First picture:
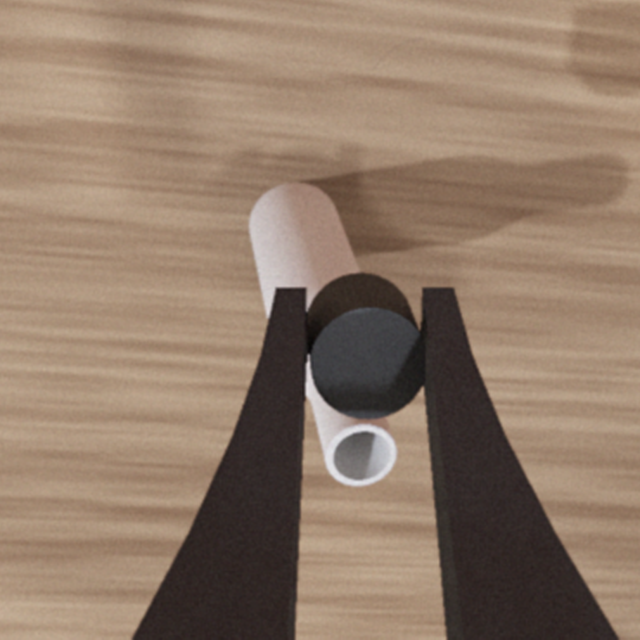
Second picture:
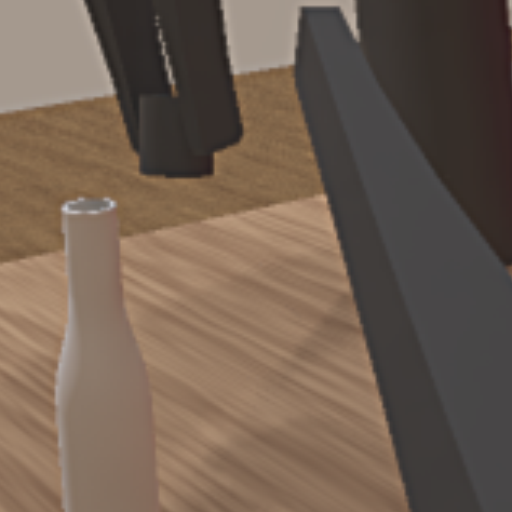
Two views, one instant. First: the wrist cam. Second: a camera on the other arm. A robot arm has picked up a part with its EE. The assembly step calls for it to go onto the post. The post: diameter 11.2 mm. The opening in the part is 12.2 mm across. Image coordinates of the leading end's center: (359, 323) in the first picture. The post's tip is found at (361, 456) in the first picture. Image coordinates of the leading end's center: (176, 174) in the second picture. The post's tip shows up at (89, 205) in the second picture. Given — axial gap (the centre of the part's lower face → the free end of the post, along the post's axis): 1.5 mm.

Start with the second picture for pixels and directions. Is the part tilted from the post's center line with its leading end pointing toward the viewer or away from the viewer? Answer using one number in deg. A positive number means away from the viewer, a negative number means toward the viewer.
-9

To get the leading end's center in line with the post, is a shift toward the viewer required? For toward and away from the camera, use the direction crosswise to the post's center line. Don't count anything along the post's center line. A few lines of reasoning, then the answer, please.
The second picture: leading end at (176, 174), post at (89, 205)
The first picture: leading end at (359, 323), post at (361, 456)
Let g be the gap along the axis, d the offset away from the second picture's camera, and s the offset to the right in the second picture
s ≈ 18.9 mm
In the second picture it looks 5.2 mm out along the axis: 0.97 g + 0.26 d - 0.01 s = 5.2
In the first picture it looks -18.5 mm out along the axis: 0.57 g - 0.63 d - 0.52 s = -18.5
Solving: g = 1.5 mm, d = 15.1 mm
Answer: Yes

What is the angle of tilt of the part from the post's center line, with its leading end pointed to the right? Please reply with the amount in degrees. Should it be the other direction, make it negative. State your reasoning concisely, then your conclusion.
Leading end at (176, 174)
10 mm back along its center line: (176, 128)
If it were straight, that would be at (173, 129)
The difference has a component of 3.6 px to the right
At about 4.65 px/mm, that's 3.6 / 4.65 = 0.8 mm
Its back end leans asin(0.8 / 10) = 5° that way, so its leading end points to the left
Answer: -5
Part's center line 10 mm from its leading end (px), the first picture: (365, 346)
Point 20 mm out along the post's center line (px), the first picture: (384, 535)
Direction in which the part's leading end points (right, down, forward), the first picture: [-0.07, -0.24, 0.97]
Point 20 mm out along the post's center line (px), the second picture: (81, 109)
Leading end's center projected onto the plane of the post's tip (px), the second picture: (177, 181)
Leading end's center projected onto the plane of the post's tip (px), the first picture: (357, 319)

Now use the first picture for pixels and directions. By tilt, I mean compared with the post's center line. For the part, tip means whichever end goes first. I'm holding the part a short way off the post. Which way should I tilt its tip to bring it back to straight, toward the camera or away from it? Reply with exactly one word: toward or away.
toward
